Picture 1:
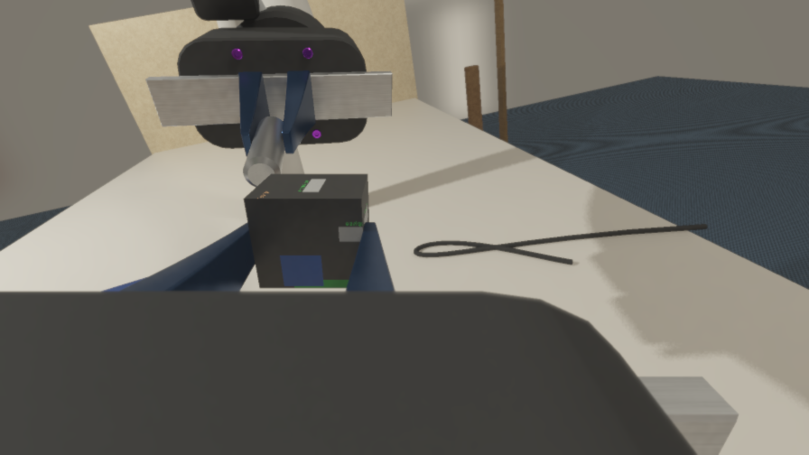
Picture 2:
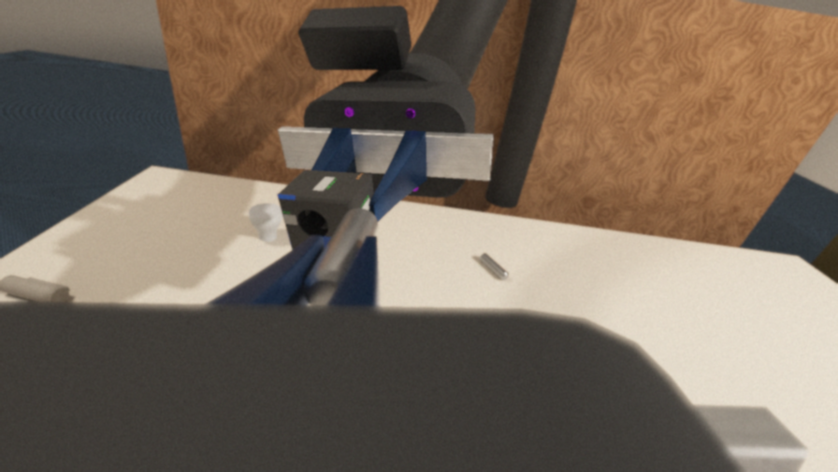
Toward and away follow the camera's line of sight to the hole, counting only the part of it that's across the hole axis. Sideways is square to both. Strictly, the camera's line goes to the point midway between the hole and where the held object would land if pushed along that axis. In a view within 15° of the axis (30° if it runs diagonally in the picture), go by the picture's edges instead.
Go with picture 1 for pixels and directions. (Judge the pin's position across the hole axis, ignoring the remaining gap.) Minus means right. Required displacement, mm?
-23.4 mm
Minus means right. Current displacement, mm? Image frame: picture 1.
23.4 mm
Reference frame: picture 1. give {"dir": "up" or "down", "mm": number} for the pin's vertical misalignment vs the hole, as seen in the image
{"dir": "up", "mm": 7.9}
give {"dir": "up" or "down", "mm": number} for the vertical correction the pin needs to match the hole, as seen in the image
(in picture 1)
{"dir": "down", "mm": 7.9}
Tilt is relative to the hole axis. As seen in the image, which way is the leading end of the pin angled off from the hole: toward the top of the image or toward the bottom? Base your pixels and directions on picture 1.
bottom
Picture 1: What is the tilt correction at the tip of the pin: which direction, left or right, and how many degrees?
Left, 11°
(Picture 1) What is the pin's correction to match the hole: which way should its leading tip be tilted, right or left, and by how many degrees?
Left, 11 degrees
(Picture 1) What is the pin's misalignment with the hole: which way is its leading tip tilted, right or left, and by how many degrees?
Right, 11 degrees
